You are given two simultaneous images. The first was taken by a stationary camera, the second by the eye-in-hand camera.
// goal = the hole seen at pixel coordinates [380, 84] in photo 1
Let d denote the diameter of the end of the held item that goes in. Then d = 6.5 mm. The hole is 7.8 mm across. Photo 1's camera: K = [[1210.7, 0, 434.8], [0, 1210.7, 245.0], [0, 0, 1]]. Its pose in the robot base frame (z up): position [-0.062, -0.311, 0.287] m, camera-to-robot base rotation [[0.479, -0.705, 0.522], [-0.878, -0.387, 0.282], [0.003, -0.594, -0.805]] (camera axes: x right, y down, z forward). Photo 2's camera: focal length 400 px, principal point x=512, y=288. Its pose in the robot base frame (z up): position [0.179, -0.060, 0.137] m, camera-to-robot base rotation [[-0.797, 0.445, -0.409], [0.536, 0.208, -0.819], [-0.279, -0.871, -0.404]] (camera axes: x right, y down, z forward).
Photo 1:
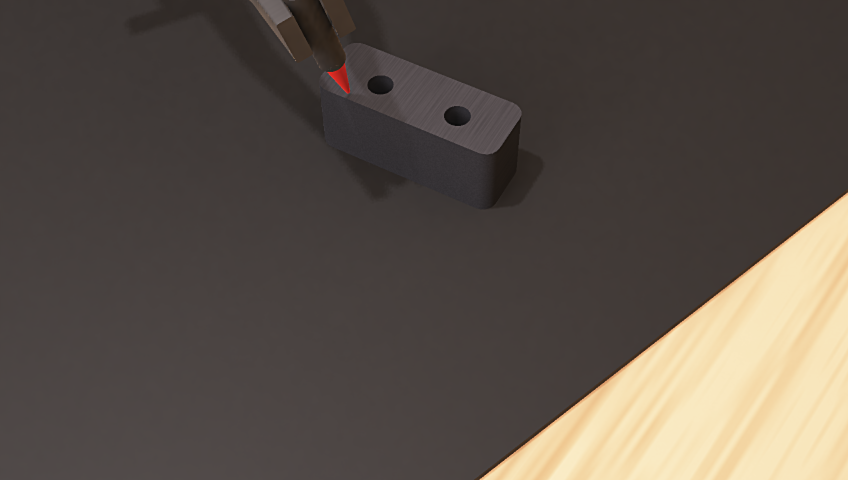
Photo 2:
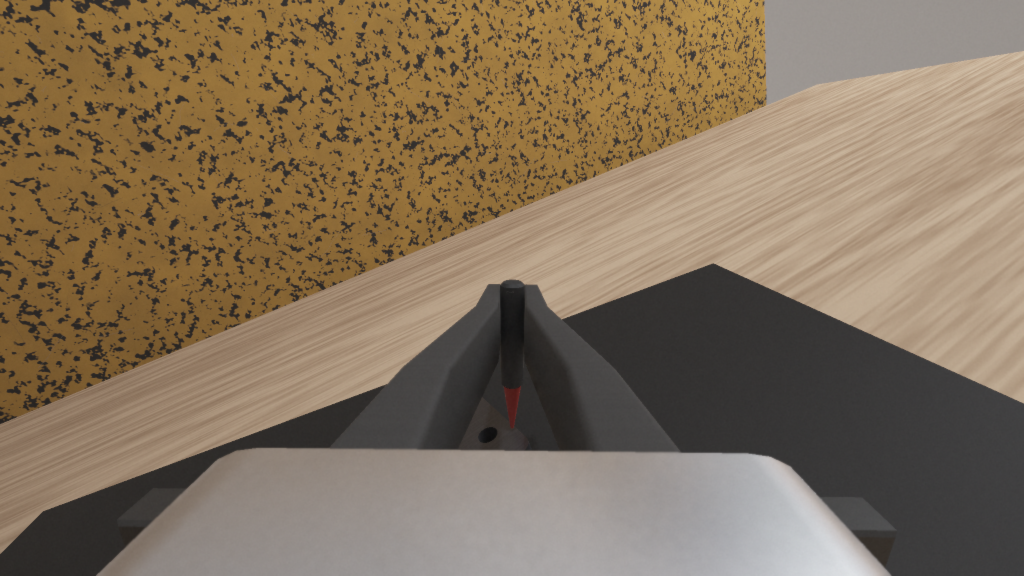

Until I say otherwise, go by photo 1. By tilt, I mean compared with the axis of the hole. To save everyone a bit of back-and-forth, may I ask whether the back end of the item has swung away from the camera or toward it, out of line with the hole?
Toward
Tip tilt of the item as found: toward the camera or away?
As found, the tip is tilted 15° away from the camera.
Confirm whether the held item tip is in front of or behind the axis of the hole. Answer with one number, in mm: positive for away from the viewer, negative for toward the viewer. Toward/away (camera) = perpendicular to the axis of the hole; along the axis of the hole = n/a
-3.4
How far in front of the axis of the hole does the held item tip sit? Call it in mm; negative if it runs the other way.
3.4
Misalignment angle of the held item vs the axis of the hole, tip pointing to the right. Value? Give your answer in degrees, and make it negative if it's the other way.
11
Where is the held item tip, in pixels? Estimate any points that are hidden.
x=348, y=91
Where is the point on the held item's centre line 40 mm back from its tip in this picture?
x=311, y=19
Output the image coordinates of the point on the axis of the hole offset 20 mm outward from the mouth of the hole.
x=378, y=34
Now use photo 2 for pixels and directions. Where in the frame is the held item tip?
x=512, y=427
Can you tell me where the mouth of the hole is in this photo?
x=487, y=434
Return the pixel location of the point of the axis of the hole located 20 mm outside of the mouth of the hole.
x=470, y=394
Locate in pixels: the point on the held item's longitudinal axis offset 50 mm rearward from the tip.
x=512, y=300
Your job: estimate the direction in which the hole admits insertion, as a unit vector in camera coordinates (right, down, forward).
[0.28, 0.87, 0.40]
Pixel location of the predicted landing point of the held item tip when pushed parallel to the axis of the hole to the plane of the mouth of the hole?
x=513, y=430
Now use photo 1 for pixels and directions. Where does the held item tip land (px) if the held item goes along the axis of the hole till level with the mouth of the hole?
x=348, y=95
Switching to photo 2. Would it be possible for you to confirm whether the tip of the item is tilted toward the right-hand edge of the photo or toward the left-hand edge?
It is tilted toward the left-hand edge.
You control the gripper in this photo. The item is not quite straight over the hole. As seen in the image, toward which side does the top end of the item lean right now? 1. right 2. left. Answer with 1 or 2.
1
